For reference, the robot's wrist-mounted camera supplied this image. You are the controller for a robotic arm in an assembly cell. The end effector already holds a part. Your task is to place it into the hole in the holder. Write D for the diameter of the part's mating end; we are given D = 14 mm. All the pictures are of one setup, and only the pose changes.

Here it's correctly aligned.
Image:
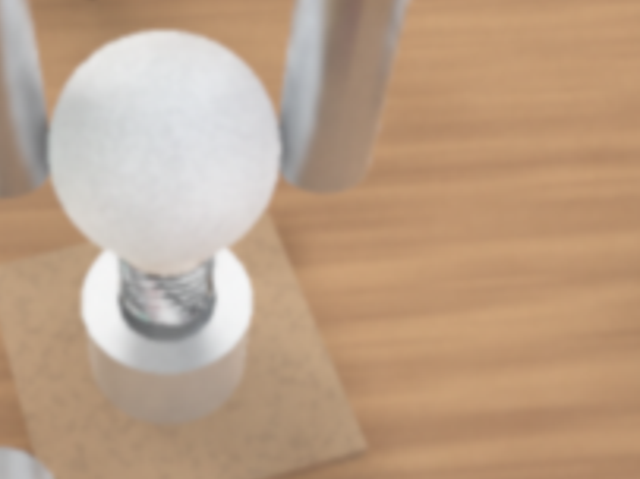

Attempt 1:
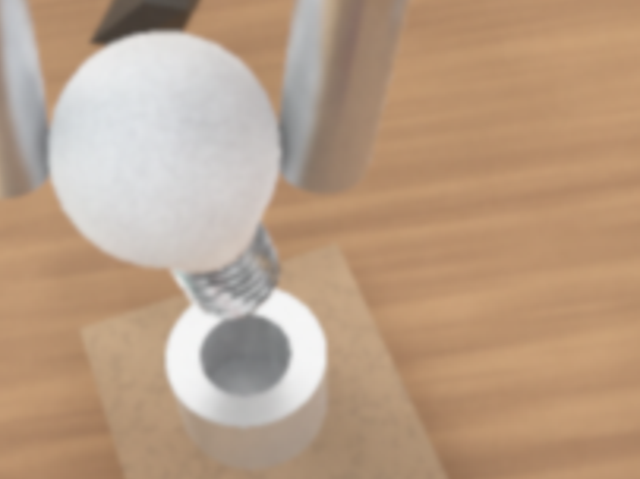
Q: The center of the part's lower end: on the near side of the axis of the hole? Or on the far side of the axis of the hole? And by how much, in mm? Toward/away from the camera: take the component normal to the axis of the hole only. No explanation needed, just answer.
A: far side, 2.6 mm
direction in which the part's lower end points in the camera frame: [0.32, 0.45, 0.84]

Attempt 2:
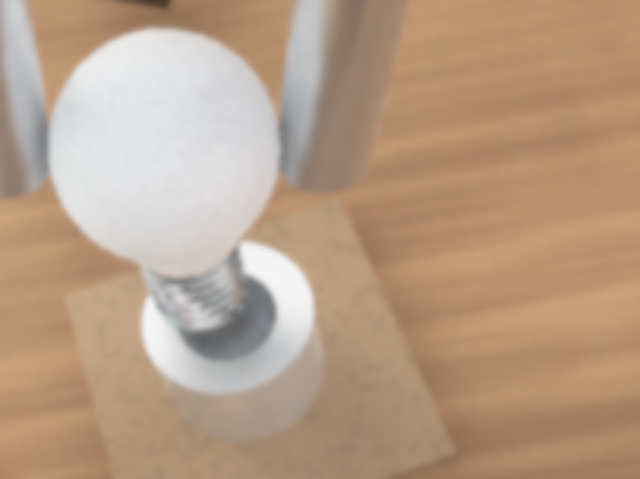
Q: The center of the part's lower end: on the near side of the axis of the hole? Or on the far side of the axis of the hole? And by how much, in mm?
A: far side, 3.3 mm
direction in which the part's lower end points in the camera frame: [0.16, 0.52, 0.84]

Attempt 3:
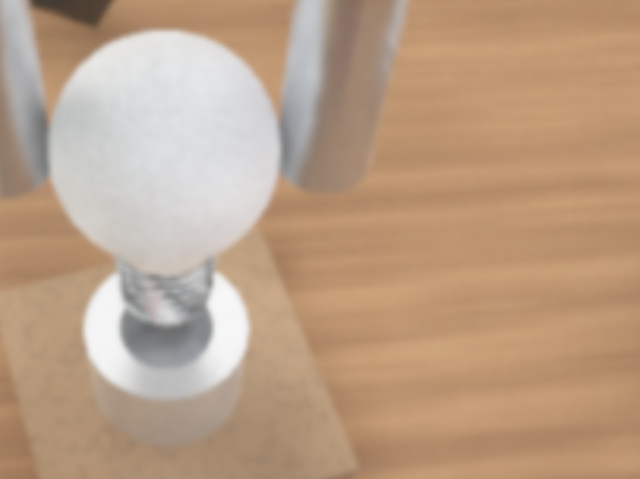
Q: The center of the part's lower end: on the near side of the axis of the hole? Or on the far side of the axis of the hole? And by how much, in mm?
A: far side, 0.2 mm
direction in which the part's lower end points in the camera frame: [0.00, 0.49, 0.87]

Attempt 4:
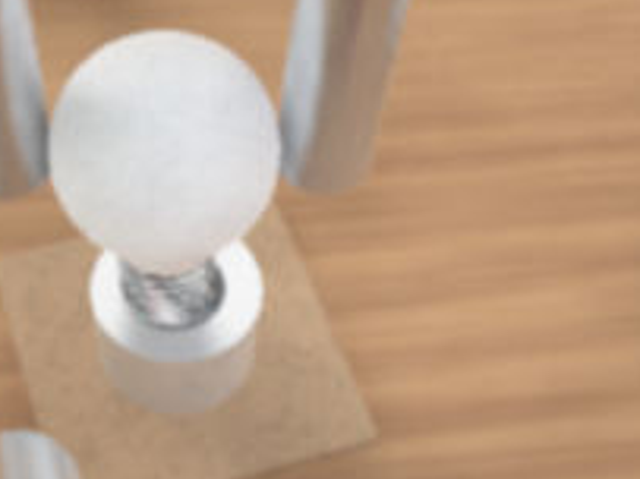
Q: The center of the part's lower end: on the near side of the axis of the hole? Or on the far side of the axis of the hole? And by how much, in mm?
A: near side, 1.0 mm
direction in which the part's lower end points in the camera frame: [0.00, 0.49, 0.87]

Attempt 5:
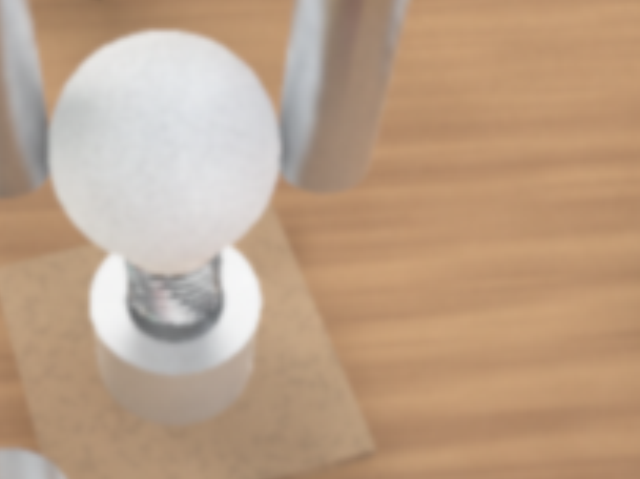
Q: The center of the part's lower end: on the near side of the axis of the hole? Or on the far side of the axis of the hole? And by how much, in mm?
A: far side, 0.3 mm
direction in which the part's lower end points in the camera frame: [0.04, 0.49, 0.87]

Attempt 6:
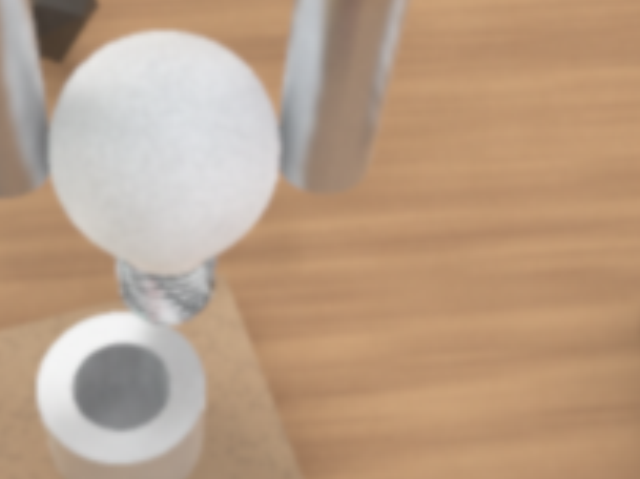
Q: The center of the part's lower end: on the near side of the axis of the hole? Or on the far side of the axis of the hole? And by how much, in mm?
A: far side, 10.2 mm
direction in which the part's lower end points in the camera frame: [0.00, 0.49, 0.87]

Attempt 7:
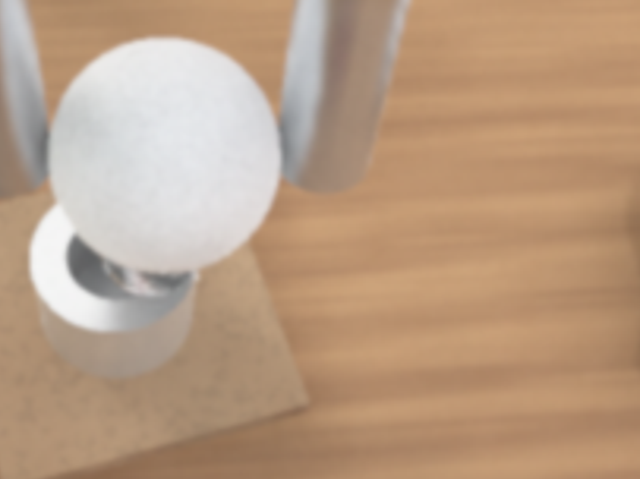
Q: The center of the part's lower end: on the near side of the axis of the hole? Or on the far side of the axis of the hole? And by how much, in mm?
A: near side, 1.0 mm
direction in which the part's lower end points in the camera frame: [-0.09, 0.30, 0.95]
